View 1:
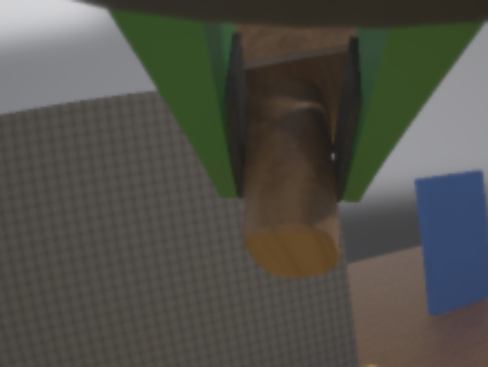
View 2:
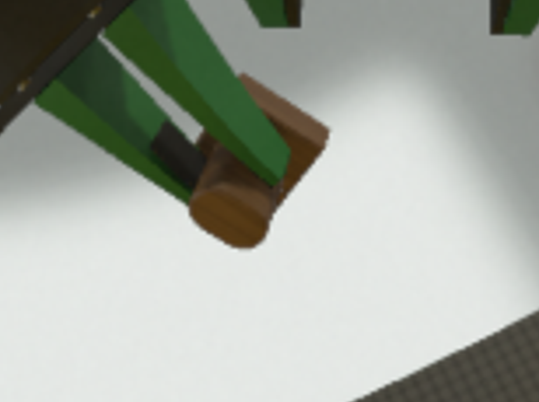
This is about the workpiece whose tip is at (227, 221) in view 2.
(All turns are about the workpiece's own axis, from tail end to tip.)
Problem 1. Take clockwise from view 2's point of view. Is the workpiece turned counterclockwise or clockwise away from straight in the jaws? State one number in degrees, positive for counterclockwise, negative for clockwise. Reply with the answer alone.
15
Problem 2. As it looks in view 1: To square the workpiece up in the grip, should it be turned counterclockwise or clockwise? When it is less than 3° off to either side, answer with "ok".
clockwise
